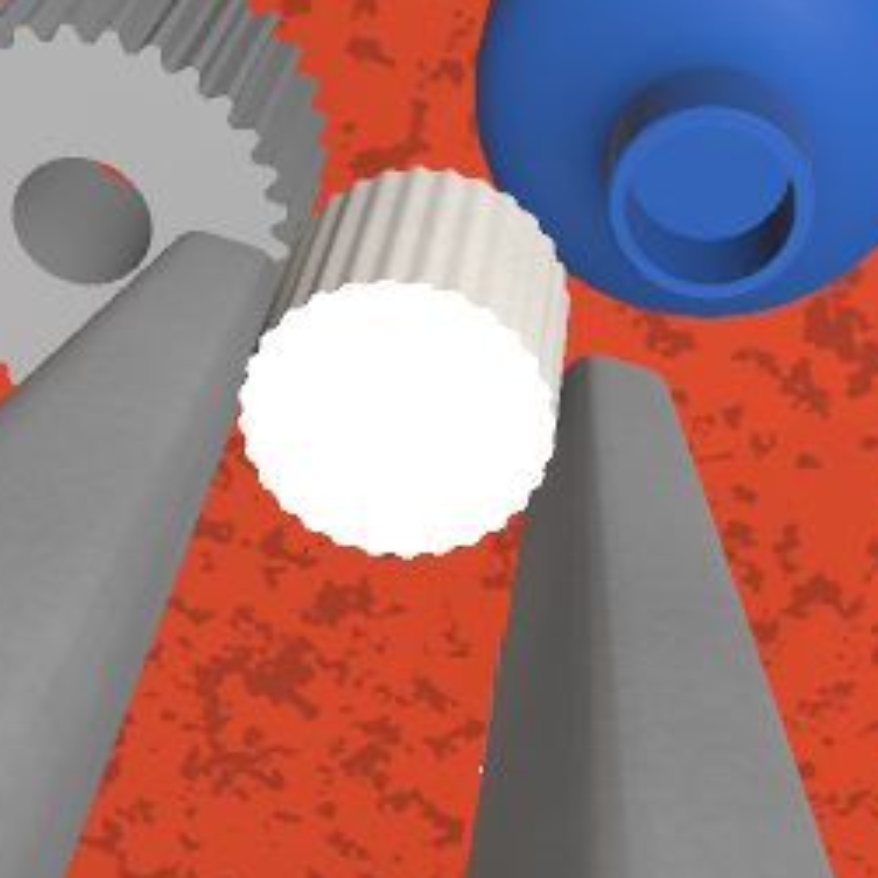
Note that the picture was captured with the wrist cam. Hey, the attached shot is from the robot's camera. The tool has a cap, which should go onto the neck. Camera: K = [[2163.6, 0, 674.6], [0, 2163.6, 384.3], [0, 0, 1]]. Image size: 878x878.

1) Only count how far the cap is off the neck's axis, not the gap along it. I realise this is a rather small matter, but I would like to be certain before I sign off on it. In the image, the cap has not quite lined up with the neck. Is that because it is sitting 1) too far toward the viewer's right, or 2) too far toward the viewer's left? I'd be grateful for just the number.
2

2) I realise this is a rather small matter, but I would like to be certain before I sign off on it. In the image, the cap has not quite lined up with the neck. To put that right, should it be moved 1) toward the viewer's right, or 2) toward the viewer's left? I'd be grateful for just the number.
1

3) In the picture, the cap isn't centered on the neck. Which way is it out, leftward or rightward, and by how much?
Leftward, 20.2 mm

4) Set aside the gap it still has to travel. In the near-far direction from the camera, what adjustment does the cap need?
Move it nearer the camera.
